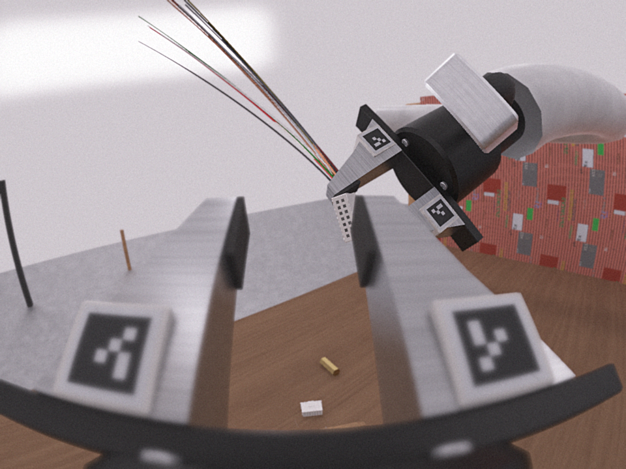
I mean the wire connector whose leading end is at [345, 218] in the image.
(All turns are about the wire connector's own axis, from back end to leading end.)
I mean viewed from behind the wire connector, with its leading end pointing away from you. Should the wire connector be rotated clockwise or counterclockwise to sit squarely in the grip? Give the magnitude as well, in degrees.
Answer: 22.8 degrees clockwise

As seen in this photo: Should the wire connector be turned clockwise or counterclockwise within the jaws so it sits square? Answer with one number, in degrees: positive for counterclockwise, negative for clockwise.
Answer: 22.8

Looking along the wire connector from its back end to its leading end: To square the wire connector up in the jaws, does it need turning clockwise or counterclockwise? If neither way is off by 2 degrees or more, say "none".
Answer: Clockwise

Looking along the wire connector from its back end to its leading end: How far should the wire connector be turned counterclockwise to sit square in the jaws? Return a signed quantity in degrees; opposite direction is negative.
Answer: -22.8
